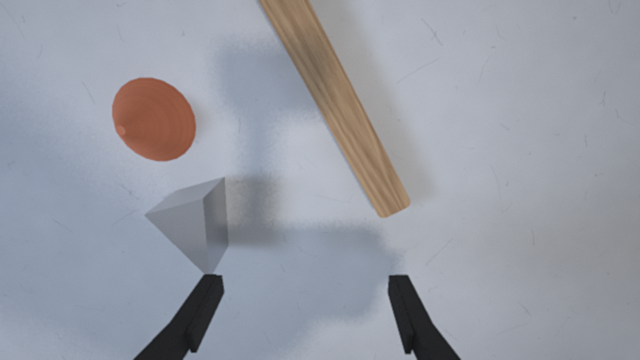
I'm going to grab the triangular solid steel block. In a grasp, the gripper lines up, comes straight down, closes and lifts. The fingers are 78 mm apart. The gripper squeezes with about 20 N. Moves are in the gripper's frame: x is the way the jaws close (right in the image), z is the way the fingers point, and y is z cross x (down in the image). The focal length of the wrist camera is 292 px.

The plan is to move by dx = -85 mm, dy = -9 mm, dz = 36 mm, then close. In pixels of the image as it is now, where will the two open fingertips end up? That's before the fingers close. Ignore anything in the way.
(99, 229) and (230, 229)

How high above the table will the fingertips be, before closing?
16 mm

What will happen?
It's held firmly, and lifts cleanly.
